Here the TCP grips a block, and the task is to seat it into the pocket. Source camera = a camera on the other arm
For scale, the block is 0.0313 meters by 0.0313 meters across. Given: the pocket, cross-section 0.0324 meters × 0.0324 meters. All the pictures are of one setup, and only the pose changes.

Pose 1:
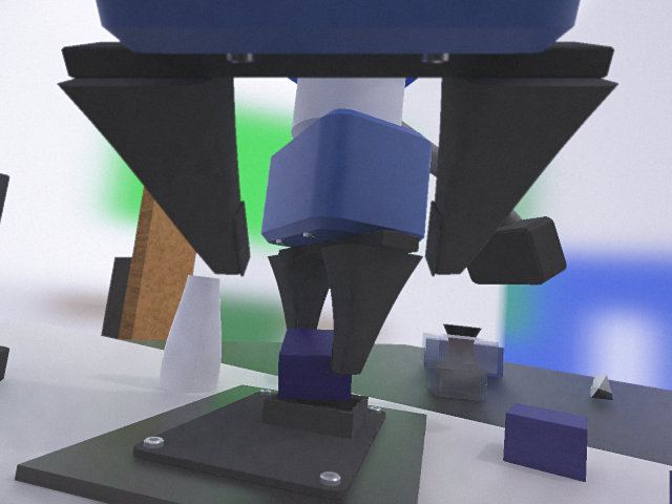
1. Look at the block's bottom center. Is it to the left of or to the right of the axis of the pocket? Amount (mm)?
2.6 mm left
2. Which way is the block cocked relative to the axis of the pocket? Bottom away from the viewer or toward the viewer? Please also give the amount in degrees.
17° away
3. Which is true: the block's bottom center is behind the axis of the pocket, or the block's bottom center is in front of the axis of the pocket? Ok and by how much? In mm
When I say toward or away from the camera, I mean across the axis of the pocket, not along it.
3.5 mm behind
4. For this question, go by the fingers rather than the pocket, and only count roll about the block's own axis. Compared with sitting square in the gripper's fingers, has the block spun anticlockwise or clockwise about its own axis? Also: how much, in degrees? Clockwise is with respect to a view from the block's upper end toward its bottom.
27° clockwise
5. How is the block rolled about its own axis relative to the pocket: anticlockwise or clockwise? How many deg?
14° anticlockwise
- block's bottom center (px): (316, 382)
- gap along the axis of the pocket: 5.7 mm

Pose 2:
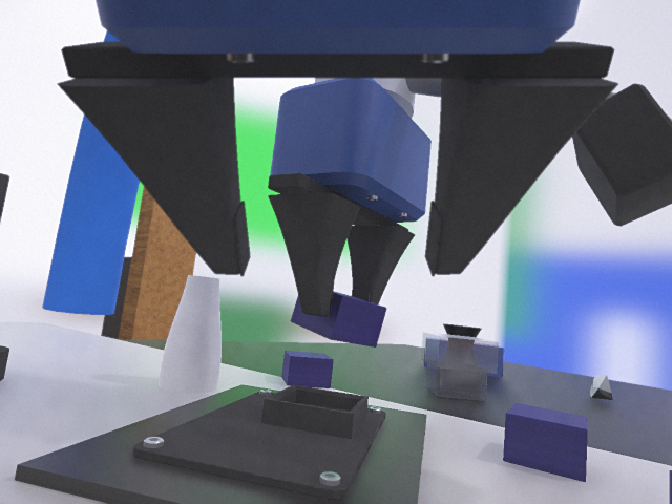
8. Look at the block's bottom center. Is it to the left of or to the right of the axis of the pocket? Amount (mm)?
2.8 mm right
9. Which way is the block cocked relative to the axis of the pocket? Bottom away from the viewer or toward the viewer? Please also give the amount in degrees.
3° away
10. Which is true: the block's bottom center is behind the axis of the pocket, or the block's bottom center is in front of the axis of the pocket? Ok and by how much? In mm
13.1 mm behind
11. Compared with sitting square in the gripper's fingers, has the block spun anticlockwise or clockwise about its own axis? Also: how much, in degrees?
16° clockwise
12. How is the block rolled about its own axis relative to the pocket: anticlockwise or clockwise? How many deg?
34° clockwise
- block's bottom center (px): (332, 334)
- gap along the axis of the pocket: 27.8 mm

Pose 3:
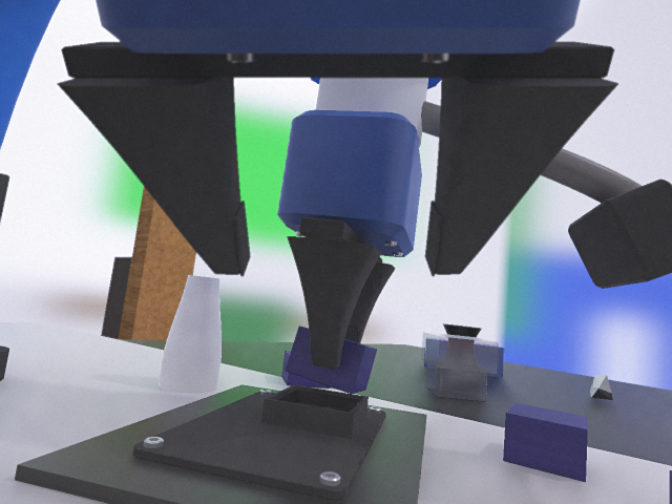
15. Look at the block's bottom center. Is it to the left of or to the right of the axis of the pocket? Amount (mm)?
2.5 mm right
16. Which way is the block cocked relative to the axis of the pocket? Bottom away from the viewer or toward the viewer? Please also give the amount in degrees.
3° toward
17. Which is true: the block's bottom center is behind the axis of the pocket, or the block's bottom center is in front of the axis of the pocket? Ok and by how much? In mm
0.2 mm behind
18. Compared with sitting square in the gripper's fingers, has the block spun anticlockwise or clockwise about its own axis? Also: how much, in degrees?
3° clockwise
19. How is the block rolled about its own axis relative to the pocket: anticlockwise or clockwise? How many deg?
3° clockwise
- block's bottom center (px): (327, 381)
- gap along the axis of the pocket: 7.5 mm

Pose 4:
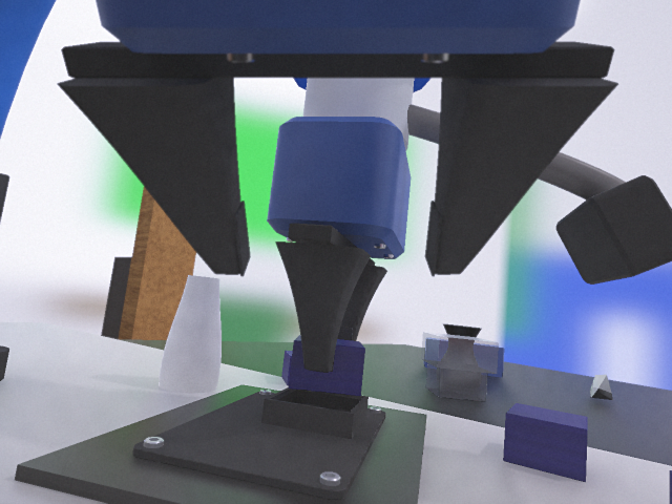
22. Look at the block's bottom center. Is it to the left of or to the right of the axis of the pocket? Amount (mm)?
1.6 mm right
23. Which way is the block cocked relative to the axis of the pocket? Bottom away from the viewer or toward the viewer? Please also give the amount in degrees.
0°
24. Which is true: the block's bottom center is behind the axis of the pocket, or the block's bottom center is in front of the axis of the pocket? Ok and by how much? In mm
2.3 mm behind
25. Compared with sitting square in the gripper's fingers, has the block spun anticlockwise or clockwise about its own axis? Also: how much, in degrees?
14° anticlockwise
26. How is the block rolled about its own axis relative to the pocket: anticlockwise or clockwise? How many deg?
14° anticlockwise
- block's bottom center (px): (324, 385)
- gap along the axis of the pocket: 5.1 mm

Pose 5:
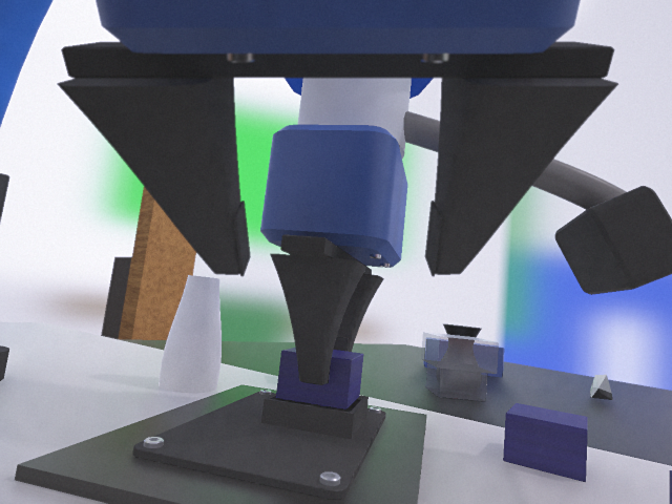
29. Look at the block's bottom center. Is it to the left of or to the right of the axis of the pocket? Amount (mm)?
0.0 mm
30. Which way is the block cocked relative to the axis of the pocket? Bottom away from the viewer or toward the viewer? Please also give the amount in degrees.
0°
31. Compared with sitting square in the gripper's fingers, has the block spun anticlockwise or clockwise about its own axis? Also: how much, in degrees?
0°
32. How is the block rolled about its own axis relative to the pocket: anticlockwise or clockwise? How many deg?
0°
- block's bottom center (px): (320, 397)
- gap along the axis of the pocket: 0.2 mm

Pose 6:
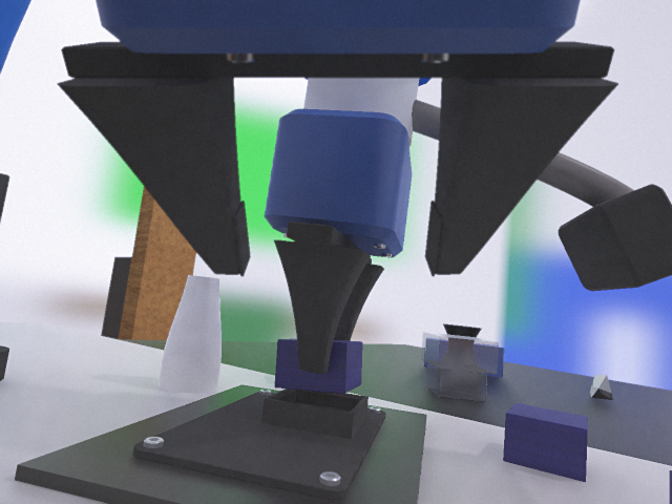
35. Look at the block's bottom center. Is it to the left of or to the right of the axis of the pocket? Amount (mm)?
0.5 mm left
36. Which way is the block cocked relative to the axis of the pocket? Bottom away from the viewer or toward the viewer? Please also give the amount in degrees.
3° toward
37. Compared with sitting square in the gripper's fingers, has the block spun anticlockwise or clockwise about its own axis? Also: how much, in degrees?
4° clockwise
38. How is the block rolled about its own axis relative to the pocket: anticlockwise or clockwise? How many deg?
3° clockwise
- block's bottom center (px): (320, 386)
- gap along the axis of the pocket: 5.3 mm

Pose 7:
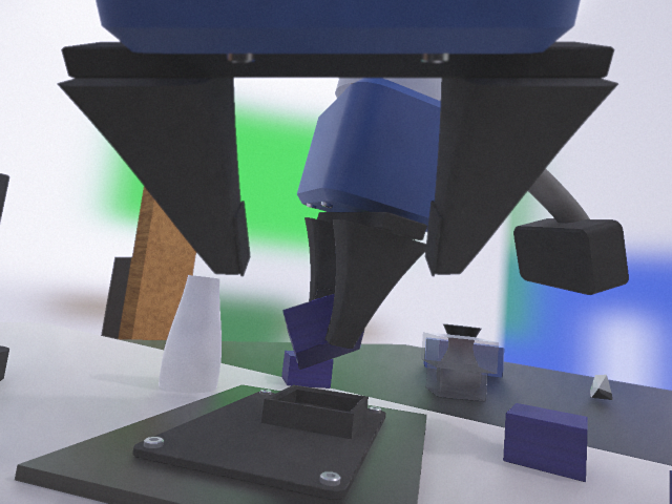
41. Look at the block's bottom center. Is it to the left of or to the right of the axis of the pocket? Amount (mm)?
2.5 mm right
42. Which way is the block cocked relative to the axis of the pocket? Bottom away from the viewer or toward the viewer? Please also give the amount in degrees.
22° toward
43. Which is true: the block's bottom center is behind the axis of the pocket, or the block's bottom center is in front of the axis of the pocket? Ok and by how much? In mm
2.2 mm in front
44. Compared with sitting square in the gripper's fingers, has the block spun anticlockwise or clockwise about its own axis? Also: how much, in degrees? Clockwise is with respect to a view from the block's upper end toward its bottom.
3° clockwise
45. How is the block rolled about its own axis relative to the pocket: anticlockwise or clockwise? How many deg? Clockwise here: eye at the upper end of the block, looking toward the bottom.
17° anticlockwise
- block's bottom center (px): (330, 351)
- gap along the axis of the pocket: 21.4 mm

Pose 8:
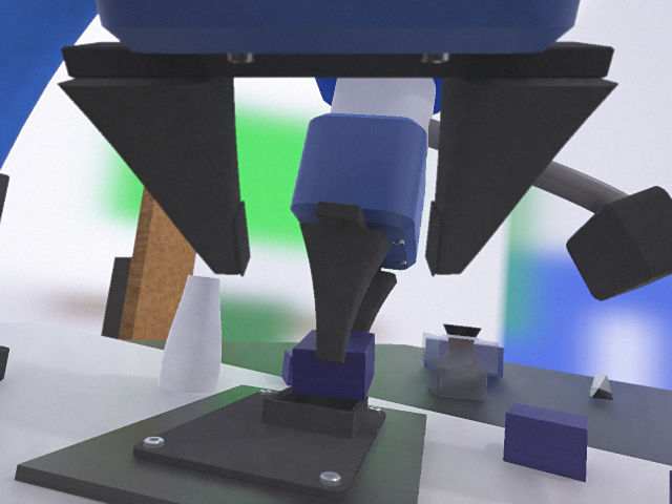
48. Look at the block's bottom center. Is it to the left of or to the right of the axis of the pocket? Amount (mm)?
6.6 mm right
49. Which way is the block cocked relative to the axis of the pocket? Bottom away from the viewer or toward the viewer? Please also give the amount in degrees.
12° away
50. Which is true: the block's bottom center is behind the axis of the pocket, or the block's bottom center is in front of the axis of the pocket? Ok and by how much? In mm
0.4 mm in front
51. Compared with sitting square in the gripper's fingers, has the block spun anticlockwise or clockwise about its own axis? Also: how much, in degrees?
1° clockwise
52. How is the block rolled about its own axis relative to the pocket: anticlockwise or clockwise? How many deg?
1° anticlockwise
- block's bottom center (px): (336, 383)
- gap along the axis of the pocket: 6.9 mm
